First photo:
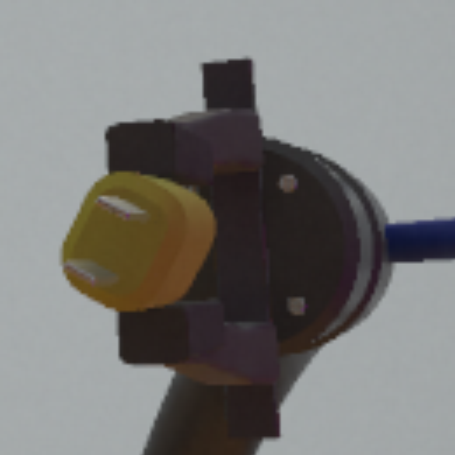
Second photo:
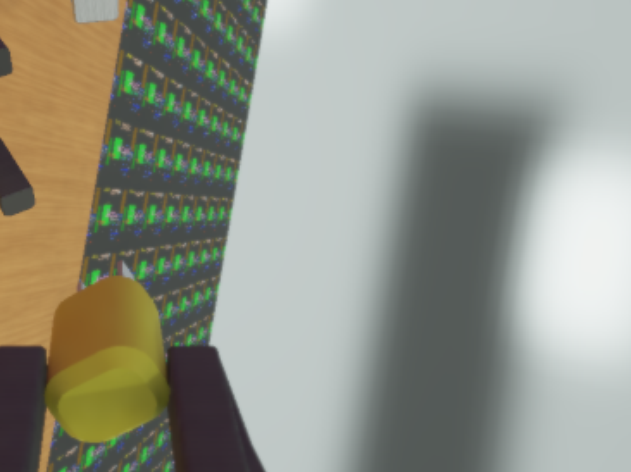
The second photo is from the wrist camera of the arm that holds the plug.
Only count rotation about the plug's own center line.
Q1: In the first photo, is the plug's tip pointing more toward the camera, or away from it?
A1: Toward
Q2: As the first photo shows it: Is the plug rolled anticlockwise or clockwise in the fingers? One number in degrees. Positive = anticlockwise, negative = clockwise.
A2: -31.3
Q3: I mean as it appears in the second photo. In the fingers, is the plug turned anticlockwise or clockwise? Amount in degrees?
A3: 31.3 degrees anticlockwise
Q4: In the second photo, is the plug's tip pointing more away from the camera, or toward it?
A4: Away
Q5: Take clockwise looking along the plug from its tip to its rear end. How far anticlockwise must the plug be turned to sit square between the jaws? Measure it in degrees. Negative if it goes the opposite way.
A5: 31.3
